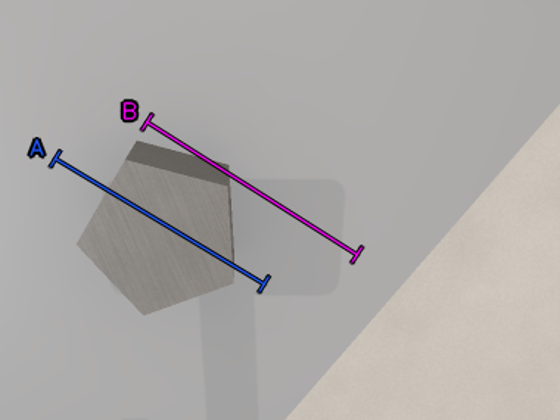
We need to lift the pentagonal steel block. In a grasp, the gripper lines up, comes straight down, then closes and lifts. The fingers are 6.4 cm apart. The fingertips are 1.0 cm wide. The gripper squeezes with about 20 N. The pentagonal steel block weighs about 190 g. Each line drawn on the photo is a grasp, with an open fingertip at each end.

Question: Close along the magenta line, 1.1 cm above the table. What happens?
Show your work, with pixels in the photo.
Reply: Open fingertips: (147, 122) and (356, 254)
Way in: clear.
The fingers overlap it by 1.1 cm from their tips.
They only catch its edge, so the first finger pushes it aside.
Answer: A finger catches its edge, and pushes it aside.
